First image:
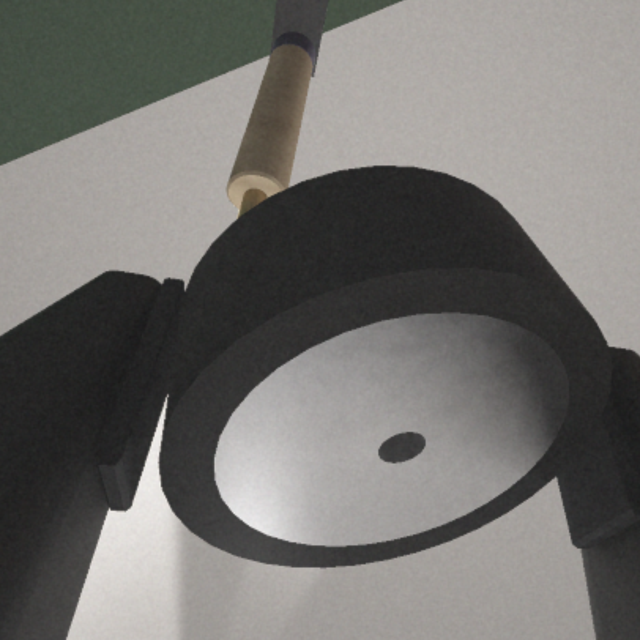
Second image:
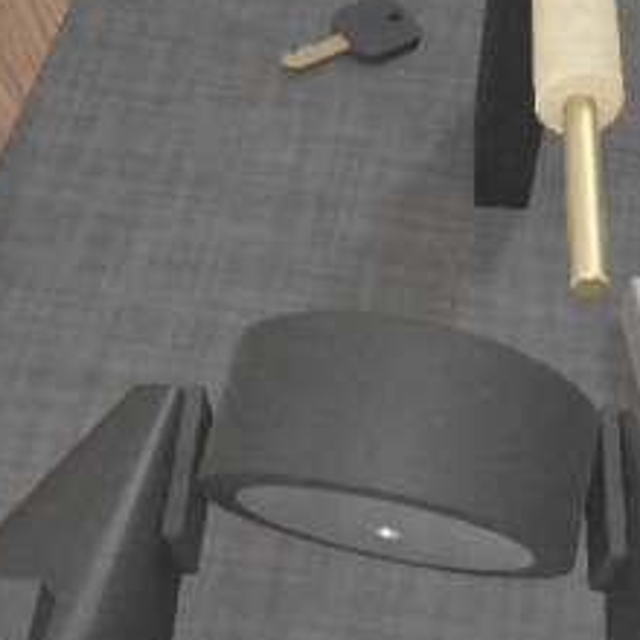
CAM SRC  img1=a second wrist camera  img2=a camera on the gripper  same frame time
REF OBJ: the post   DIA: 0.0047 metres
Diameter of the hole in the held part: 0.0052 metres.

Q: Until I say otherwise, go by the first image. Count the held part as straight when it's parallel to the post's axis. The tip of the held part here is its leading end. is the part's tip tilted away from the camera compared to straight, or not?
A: yes
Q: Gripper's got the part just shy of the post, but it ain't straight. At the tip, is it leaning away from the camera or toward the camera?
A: Away
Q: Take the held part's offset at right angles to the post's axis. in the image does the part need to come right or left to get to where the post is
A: left
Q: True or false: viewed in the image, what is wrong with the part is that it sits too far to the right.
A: True
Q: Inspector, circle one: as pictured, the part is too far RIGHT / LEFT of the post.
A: Right
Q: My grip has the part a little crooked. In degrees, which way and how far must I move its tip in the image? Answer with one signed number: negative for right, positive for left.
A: -10°
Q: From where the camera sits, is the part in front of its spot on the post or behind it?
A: in front
